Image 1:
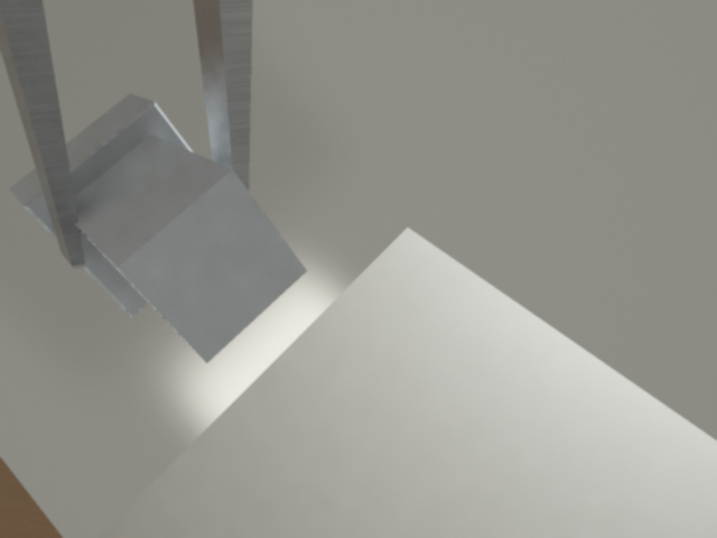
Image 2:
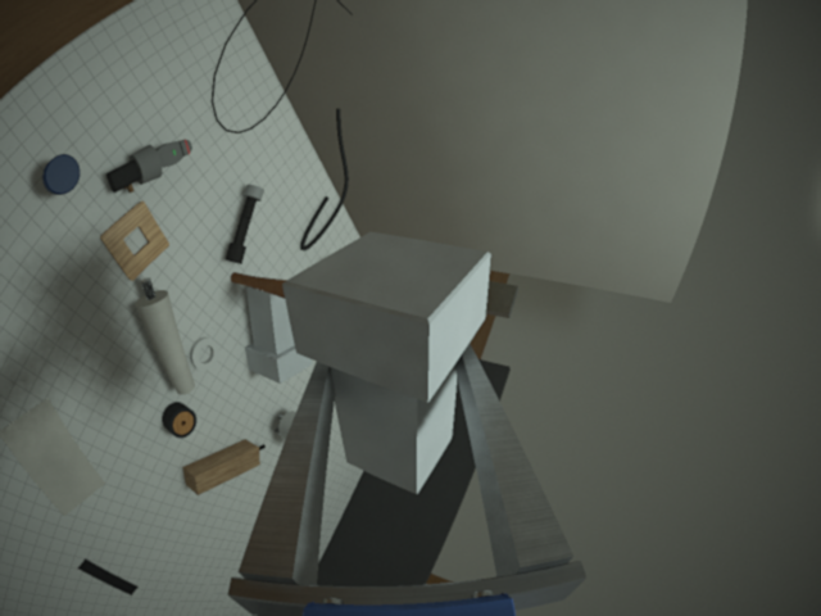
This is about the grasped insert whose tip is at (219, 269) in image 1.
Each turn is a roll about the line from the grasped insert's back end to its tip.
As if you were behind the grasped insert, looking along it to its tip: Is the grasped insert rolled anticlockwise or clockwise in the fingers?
Clockwise
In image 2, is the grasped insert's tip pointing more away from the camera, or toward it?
Away
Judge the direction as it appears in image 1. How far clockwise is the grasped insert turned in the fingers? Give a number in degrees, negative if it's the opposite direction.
-31.2
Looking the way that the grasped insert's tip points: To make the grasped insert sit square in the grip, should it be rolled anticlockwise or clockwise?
Anticlockwise
